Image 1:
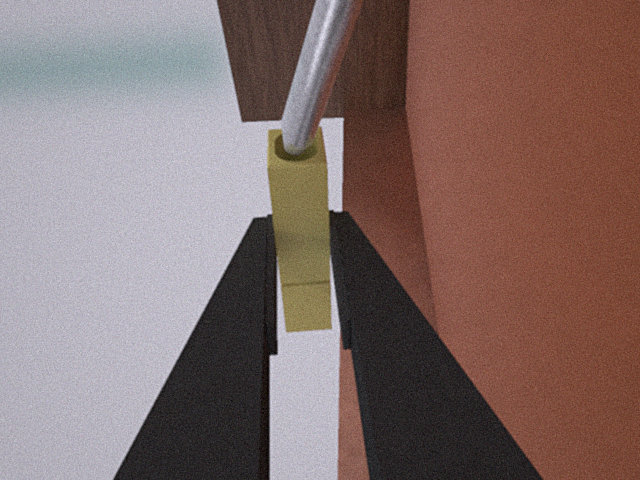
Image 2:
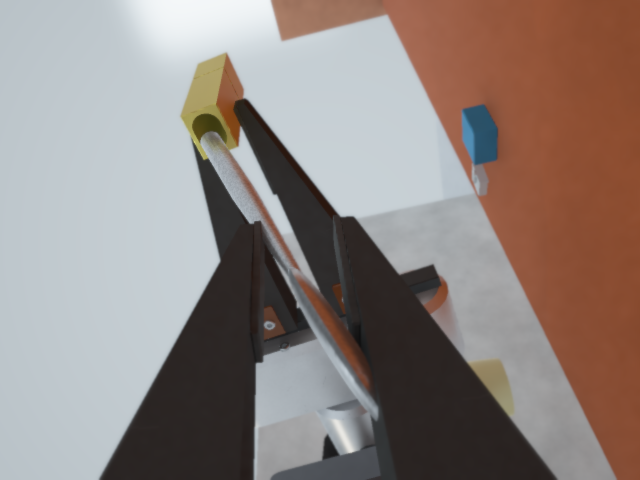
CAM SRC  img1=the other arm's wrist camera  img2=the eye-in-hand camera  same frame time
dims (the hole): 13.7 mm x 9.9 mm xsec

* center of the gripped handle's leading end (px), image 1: x=292, y=145
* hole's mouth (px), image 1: x=295, y=145
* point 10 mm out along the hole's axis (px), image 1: x=293, y=105
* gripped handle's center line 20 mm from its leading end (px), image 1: x=318, y=66
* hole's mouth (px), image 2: x=209, y=132
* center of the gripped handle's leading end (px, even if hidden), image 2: x=210, y=141
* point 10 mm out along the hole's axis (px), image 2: x=207, y=145
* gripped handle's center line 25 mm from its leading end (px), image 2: x=231, y=174
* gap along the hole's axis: 1.4 mm
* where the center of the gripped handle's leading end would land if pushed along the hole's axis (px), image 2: x=211, y=139
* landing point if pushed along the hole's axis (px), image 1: x=293, y=151
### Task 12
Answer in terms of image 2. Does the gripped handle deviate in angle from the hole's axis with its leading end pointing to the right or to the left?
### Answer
left
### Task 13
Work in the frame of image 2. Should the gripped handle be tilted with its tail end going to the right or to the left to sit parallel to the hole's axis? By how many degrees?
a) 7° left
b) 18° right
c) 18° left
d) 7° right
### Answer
c
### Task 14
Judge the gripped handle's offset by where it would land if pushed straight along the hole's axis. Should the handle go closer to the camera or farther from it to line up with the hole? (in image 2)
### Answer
Closer
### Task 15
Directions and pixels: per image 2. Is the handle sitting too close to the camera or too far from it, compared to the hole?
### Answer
Too far
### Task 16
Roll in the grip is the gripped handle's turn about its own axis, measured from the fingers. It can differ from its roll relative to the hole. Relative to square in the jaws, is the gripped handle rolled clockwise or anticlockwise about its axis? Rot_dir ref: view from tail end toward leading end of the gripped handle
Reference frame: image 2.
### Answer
anticlockwise
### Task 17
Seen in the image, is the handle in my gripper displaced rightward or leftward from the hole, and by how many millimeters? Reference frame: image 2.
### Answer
Rightward, 0.9 mm
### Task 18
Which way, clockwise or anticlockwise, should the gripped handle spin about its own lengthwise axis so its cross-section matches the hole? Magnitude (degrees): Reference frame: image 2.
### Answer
clockwise, 4°
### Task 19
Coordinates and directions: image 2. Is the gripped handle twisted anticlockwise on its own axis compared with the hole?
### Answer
yes
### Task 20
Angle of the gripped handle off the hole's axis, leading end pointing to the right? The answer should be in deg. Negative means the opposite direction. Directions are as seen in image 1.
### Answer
-18
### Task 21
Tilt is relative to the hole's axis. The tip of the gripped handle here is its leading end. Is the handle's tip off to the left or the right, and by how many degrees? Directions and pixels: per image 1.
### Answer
The left, 18°
